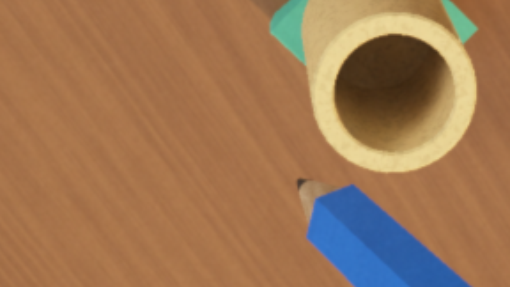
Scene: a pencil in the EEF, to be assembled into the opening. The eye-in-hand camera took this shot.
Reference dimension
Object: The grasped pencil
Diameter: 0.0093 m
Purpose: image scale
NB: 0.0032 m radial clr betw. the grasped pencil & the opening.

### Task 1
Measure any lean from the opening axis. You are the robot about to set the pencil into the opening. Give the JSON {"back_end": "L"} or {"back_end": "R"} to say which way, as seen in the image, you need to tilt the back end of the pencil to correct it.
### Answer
{"back_end": "L"}
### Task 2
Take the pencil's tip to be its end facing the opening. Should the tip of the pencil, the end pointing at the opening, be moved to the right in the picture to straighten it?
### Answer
Yes
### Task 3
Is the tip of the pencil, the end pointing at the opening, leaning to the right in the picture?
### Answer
No
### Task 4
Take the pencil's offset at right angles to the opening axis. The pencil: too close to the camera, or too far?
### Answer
Too far
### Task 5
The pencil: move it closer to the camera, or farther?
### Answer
Closer
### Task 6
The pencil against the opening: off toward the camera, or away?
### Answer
away
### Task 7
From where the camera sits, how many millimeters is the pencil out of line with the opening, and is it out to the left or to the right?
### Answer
14 mm, to the left
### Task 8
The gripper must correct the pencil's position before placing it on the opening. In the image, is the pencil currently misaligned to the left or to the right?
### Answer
To the left
